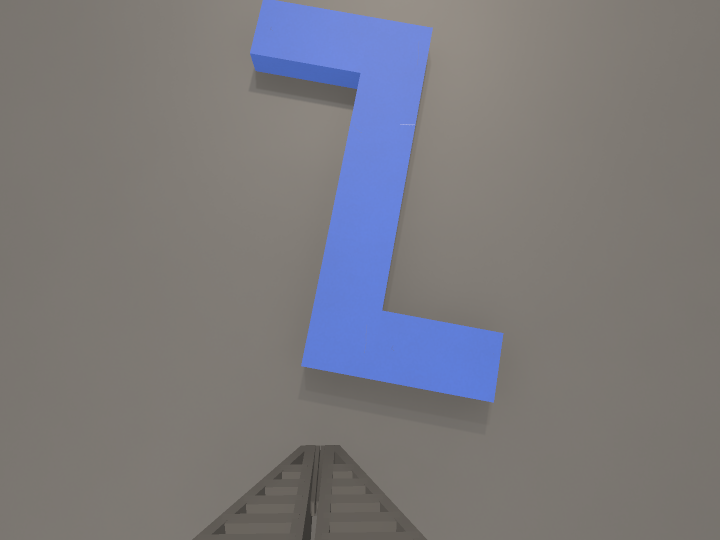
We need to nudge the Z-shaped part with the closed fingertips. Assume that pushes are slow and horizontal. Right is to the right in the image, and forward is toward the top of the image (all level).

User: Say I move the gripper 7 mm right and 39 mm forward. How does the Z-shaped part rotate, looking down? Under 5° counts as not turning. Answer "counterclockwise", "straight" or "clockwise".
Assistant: straight
